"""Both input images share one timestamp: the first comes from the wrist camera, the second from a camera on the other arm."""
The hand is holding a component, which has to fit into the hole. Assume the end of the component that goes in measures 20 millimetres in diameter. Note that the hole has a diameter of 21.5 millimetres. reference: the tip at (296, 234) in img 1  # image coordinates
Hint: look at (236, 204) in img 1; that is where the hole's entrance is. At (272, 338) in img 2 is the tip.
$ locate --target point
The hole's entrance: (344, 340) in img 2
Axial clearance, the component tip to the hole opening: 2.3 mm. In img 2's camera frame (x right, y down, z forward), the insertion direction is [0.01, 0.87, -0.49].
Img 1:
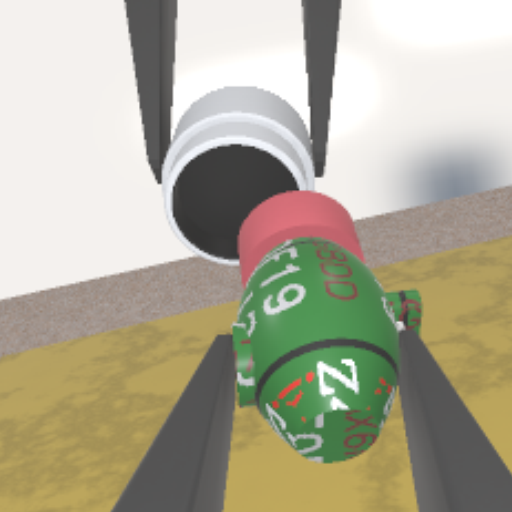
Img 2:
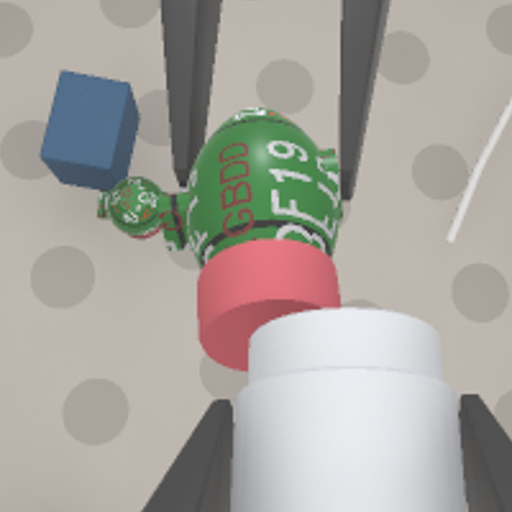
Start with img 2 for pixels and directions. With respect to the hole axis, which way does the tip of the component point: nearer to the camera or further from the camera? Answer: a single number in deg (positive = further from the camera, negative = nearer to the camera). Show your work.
Tip at (272, 338)
30 mm back along its center line: (259, 174)
If it were straight, that would be at (276, 150)
The difference has a component of 20.0 px further from the camera
At about 3.24 px/mm, that's 20.0 / 3.24 = 6.2 mm
Its back end leans asin(6.2 / 30) = 12° that way, so its tip points nearer to the camera
Answer: -12
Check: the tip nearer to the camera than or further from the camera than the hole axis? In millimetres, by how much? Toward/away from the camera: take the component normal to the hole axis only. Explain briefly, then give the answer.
Img 2: tip at (272, 338), hole at (344, 340)
Img 1: tip at (296, 234), hole at (236, 204)
Let g be the gap along the axis, d the offset away from img 2's camera, and s the offset to the right in img 2
s ≈ -9.7 mm
In img 2 it looks 0.5 mm out along the axis: 0.95 g - 0.32 d - 0.01 s = 0.5
In img 1 it looks 4.2 mm out along the axis: 0.45 g + 0.87 d + 0.18 s = 4.2
Solving: g = 2.3 mm, d = 5.6 mm
Answer: further, 5.6 mm
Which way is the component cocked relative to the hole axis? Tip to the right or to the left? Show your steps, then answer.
Tip at (272, 338)
30 mm back along its center line: (259, 174)
If it were straight, that would be at (276, 150)
The difference has a component of 17.8 px to the left
At about 6.4 px/mm, that's 17.8 / 6.4 = 2.8 mm
Its back end leans asin(2.8 / 30) = 5° that way, so its tip points to the right
Answer: right
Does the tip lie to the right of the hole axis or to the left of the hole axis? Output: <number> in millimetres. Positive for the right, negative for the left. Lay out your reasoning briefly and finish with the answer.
Tip at (272, 338), hole at (344, 340)
Gap along the axis ≈ 2.3 mm
Pushed straight in, it lands at (271, 354)
Its miss has a component of 72.8 px to the left
Scale that way ≈ 7.54 px/mm
Offset = 72.8 / 7.54 = 9.7 mm
Answer: -9.7
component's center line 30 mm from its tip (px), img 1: (325, 376)
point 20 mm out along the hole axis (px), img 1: (230, 266)
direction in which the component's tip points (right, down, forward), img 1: [-0.16, -0.55, 0.82]
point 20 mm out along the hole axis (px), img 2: (341, 204)
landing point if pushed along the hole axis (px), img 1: (295, 228)
